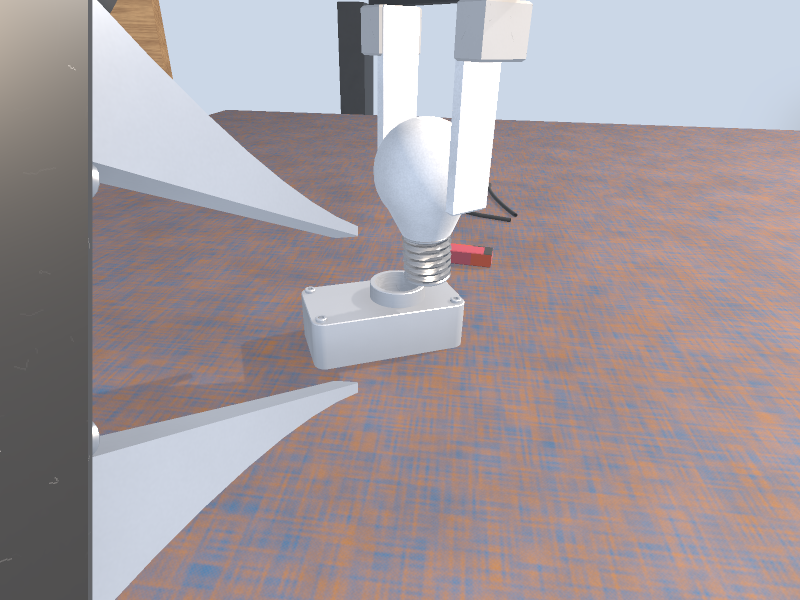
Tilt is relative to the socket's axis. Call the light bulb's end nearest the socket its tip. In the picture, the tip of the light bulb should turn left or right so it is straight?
left
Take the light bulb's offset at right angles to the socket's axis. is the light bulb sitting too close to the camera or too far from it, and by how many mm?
too close to the camera, 14.5 mm
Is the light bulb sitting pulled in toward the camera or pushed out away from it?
Pulled in toward the camera, 14.5 mm.
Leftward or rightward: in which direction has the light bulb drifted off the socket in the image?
Rightward
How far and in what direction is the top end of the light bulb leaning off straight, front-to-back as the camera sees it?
4° toward the camera
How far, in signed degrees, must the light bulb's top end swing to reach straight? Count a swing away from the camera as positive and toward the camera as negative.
+4°
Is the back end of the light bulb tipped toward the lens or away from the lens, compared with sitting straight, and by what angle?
Toward the lens, 4°
